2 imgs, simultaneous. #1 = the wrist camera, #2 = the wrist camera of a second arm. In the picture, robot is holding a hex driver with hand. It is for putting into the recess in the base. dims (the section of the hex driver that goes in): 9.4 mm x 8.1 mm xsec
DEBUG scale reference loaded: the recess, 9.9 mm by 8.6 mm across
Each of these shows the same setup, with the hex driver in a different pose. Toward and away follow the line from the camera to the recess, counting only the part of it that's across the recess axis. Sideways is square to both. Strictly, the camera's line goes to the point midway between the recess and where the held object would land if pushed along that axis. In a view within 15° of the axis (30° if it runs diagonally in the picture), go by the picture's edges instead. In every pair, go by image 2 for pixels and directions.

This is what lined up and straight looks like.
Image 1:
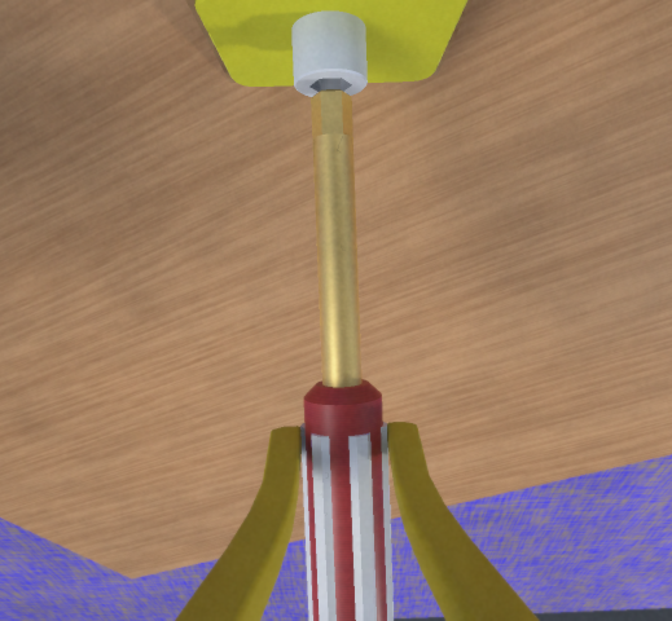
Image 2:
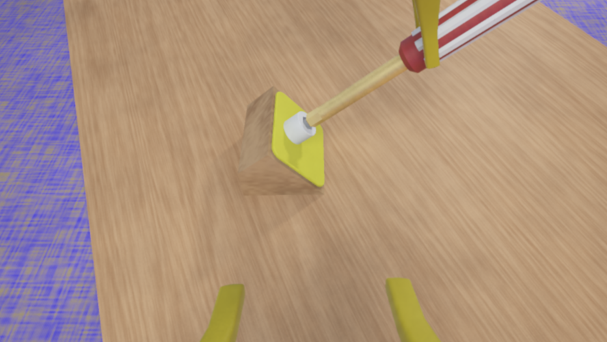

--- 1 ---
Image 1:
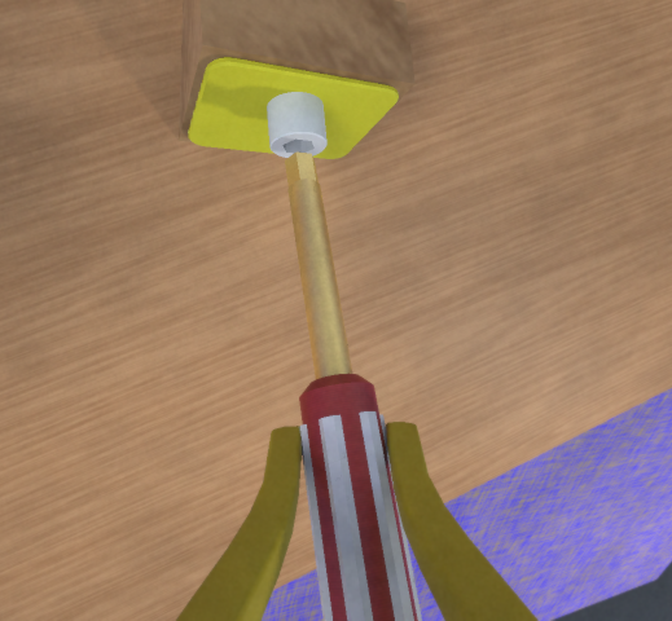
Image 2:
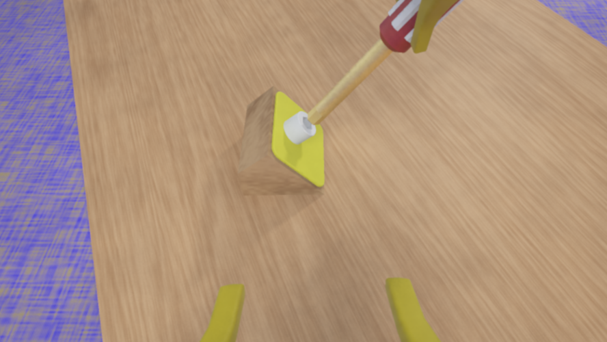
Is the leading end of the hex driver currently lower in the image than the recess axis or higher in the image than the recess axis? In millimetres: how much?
0 mm

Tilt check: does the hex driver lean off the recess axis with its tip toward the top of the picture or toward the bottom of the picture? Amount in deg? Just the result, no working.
10.3° down

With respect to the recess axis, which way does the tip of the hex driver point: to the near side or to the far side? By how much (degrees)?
9.8° to the far side
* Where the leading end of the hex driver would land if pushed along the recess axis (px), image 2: (307, 123)

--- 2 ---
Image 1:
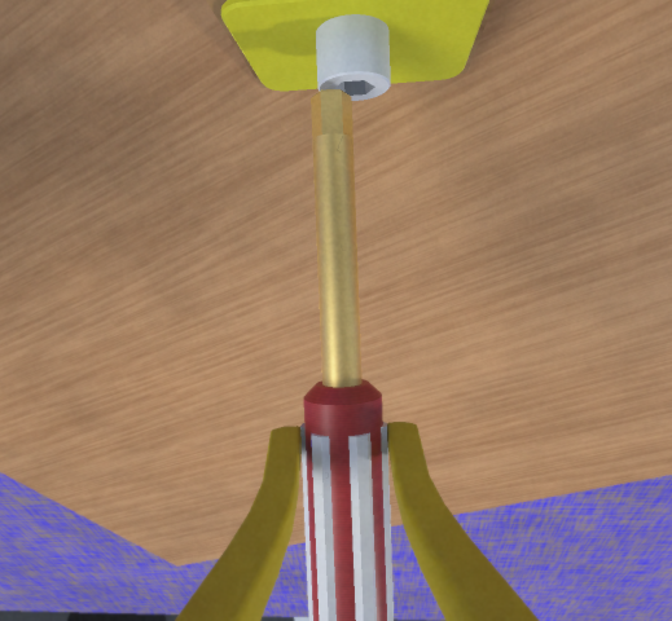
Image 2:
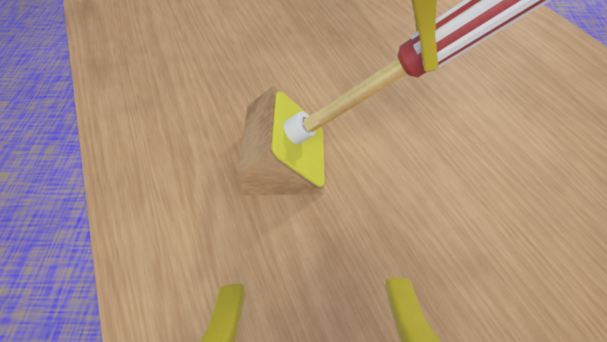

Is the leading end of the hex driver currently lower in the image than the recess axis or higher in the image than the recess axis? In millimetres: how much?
2 mm lower

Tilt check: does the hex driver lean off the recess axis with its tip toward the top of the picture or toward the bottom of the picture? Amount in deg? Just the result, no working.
0.0°

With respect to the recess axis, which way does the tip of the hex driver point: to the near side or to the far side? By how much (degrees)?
0.0°
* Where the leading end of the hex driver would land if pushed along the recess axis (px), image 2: (305, 127)

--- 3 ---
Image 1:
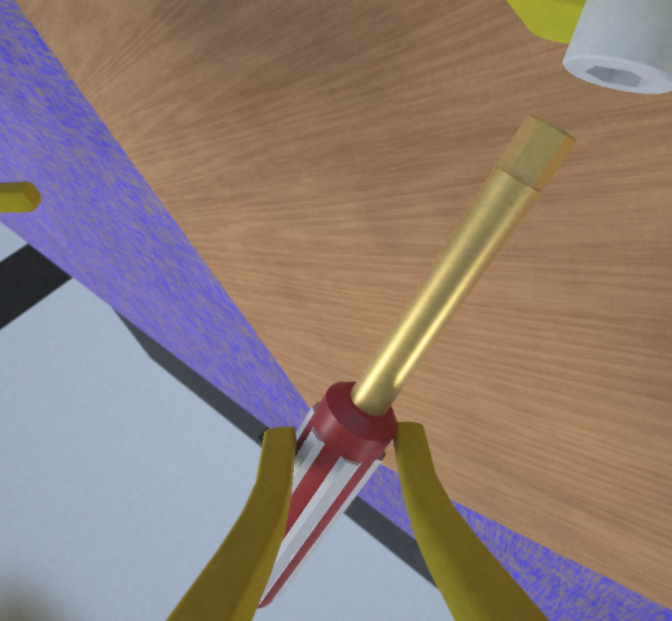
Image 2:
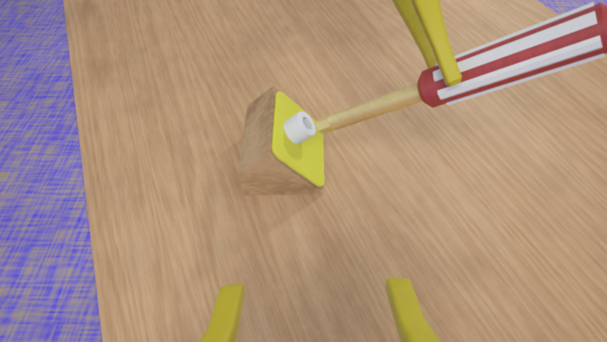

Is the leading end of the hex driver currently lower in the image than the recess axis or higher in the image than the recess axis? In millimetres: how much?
6 mm lower

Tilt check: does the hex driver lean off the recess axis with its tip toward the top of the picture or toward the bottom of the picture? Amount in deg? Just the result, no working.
9.9° up

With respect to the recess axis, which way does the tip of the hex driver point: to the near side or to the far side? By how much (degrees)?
10.8° to the far side
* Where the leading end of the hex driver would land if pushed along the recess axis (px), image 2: (309, 133)
